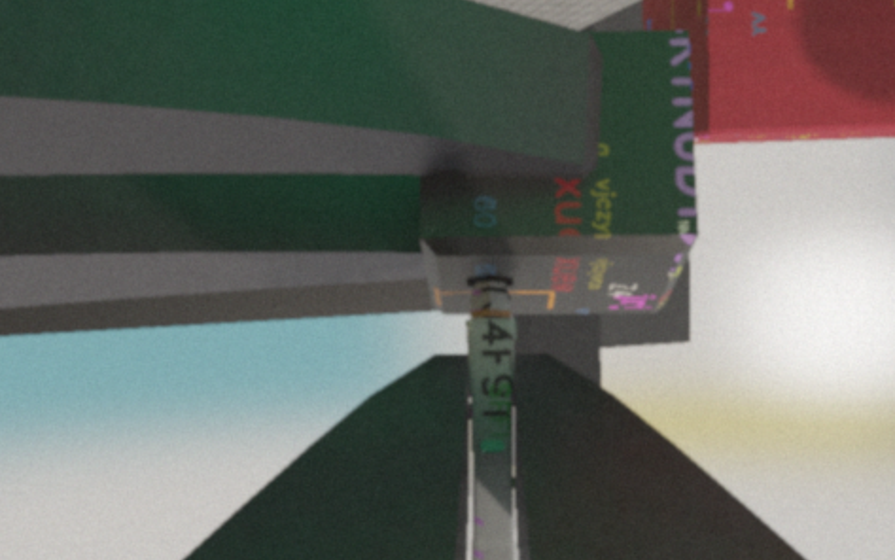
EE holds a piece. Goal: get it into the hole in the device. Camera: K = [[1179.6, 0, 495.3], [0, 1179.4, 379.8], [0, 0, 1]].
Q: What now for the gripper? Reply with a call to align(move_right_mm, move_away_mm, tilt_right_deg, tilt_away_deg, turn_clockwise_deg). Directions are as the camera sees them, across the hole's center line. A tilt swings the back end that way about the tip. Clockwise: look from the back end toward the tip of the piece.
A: align(0.0, 0.1, 0, -6, 0)
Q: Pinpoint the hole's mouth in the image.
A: [490, 282]
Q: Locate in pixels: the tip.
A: [490, 284]
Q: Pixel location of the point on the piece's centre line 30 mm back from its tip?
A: [493, 545]
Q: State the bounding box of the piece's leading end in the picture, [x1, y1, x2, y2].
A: [476, 281, 504, 287]
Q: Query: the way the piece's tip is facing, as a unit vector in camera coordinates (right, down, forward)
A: [-0.01, -0.99, 0.12]
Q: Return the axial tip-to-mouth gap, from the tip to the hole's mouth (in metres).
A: 0.0004 m
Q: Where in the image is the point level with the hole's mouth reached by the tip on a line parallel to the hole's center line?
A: [490, 282]
